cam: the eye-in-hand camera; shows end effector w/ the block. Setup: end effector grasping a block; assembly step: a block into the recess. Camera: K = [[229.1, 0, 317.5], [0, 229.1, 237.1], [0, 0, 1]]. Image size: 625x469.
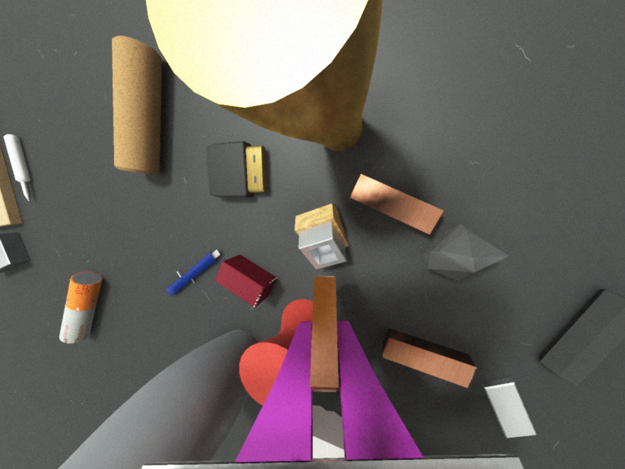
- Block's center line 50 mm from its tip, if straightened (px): [329, 385]
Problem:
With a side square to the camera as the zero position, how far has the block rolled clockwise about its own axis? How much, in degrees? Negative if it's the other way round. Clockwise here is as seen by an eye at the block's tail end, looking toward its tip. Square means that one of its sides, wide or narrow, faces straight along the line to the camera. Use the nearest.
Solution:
-0.6
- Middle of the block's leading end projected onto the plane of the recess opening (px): [323, 257]
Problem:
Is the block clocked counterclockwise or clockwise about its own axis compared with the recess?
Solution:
Clockwise
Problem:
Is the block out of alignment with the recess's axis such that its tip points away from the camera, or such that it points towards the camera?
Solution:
Towards
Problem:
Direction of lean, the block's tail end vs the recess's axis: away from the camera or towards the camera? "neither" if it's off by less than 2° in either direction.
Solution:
Away
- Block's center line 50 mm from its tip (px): [324, 386]
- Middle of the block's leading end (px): [324, 281]
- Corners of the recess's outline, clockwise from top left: [308, 250], [328, 244], [338, 259], [319, 265]
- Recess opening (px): [323, 255]
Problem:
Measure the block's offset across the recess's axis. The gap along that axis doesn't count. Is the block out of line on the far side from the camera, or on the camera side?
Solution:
On the far side from the camera, 2.5 mm.
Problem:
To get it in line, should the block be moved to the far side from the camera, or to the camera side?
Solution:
To the camera side, 2.5 mm.
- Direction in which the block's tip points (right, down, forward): [0.02, -0.80, 0.60]
